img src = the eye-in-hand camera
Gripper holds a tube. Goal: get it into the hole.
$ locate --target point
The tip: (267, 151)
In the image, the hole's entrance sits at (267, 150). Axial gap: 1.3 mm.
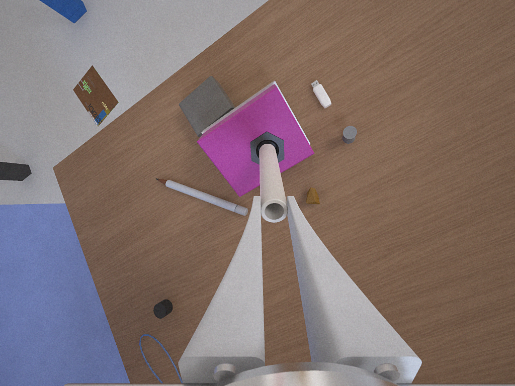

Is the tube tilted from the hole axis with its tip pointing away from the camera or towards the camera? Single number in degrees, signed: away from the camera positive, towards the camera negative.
0
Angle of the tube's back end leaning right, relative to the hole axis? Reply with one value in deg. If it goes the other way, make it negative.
0
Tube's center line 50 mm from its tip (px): (269, 169)
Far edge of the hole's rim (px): (268, 160)
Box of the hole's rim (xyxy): [257, 141, 277, 160]
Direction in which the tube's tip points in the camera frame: [0.00, -0.46, 0.89]
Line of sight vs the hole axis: 18 degrees
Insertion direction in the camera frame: [0.00, -0.46, 0.89]
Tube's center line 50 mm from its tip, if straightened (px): (269, 170)
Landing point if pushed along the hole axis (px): (267, 151)
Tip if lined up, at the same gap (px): (267, 151)
